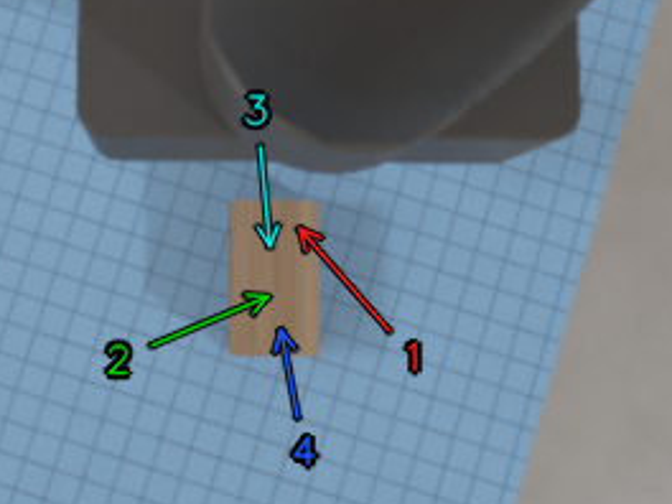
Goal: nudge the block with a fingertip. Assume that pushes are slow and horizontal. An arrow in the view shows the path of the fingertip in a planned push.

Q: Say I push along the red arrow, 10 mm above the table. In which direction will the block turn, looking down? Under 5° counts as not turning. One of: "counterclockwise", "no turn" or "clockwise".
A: counterclockwise
